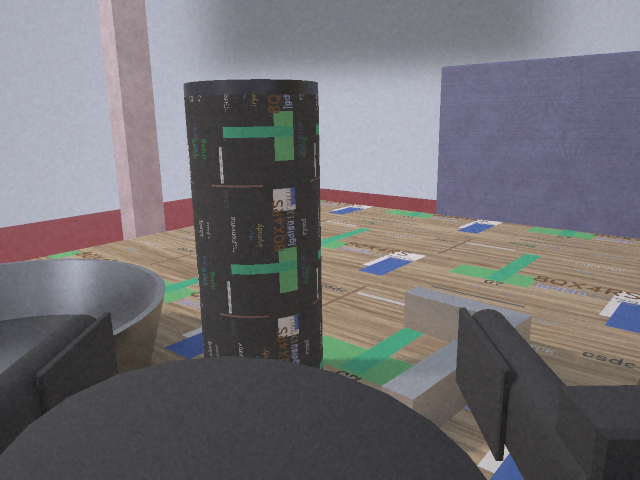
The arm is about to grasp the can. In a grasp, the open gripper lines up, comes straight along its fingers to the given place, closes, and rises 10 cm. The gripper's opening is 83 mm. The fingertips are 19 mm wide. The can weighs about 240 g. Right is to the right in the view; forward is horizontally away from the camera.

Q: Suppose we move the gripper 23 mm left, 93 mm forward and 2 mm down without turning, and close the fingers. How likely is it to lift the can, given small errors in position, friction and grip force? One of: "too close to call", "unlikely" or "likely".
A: too close to call

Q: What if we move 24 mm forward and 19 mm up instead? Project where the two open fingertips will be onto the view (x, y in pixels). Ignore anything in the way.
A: (141, 248) and (437, 244)

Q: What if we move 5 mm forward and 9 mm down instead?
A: (127, 370) and (450, 367)
